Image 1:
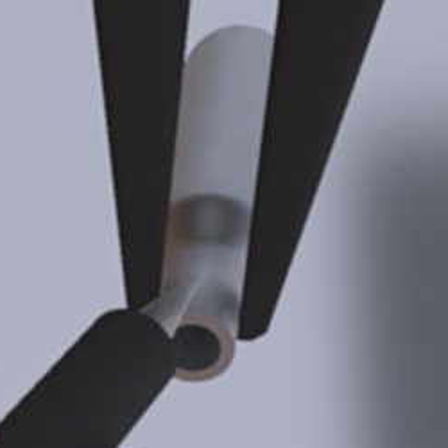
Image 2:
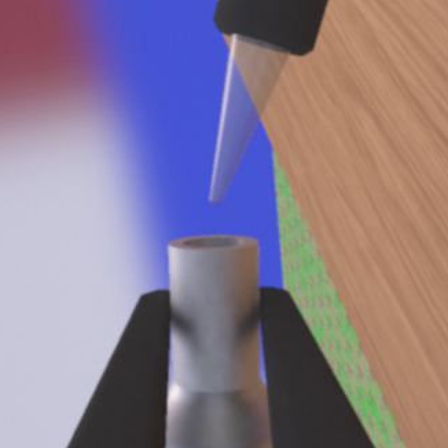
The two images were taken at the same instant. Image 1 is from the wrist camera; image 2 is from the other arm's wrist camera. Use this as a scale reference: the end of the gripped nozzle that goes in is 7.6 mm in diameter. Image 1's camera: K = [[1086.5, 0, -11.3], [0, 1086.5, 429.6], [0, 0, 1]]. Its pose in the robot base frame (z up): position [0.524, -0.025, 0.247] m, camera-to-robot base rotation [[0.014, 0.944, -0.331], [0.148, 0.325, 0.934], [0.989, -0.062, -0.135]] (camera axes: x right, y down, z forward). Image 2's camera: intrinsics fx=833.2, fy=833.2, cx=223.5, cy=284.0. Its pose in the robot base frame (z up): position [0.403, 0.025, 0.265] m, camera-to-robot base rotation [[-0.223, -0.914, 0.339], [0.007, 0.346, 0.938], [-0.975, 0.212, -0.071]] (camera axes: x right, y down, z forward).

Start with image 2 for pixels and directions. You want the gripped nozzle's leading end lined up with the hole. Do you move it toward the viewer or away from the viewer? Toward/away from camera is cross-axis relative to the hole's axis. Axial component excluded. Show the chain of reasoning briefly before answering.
Image 2: tip at [214, 202], hole at [213, 242]
Image 1: tip at [194, 278], hole at [192, 348]
Let g be the gap along the axis, d the offset away from image 2's camera, and s the offset to the right in image 2
s ≈ 0.4 mm
In image 2 it looks 5.1 mm out along the axis: 0.99 g + 0.16 d = 5.1
In image 1 it looks -10.2 mm out along the axis: 0.56 g + 0.83 d + 0.04 s = -10.2
Solving: g = 8.0 mm, d = -17.7 mm
So: Away
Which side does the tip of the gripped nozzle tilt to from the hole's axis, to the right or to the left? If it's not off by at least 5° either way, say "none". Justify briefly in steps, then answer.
Tip at [214, 202]
20 mm back along its center line: [259, 48]
If it were straight, that would be at [210, 41]
The difference has a component of 48.7 px to the right
At about 8.07 px/mm, that's 48.7 / 8.07 = 6.0 mm
Its back end leans asin(6.0 / 20) = 17° that way, so its tip points to the left
So: Left
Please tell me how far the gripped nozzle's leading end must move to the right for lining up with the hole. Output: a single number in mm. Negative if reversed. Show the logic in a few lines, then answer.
Tip at [214, 202], hole at [213, 242]
Gap along the axis ≈ 8.2 mm
Pushed straight in, it lands at [216, 264]
Its miss has a component of 2.5 px to the right
Scale that way ≈ 7.06 px/mm
Offset = 2.5 / 7.06 = 0.4 mm
So: -0.4
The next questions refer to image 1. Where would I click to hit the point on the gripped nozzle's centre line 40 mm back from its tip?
[68, 424]
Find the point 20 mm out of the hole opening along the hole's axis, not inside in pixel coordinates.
[180, 422]
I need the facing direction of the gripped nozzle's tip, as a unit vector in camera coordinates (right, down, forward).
[0.52, -0.55, 0.66]
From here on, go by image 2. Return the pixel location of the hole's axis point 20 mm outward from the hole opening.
[209, 107]
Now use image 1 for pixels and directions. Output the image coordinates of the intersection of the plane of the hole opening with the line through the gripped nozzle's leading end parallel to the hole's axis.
[199, 251]
